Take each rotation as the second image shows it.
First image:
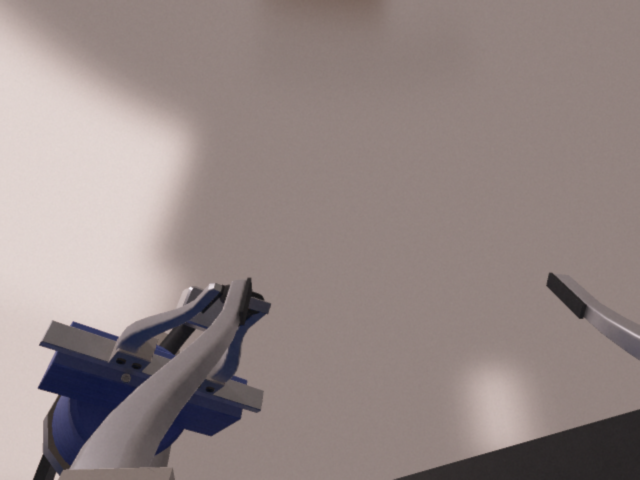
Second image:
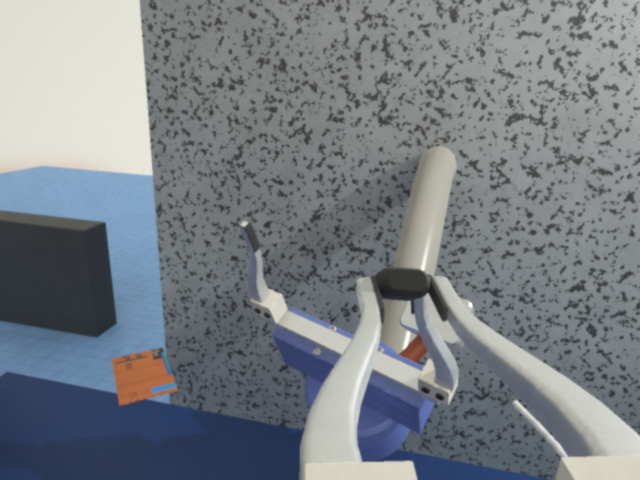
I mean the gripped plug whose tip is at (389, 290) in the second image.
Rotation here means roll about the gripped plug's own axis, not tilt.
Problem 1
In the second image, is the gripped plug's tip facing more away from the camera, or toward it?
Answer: Away
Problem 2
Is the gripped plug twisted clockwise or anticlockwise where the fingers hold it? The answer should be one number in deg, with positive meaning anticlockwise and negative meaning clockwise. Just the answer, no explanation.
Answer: -5.1
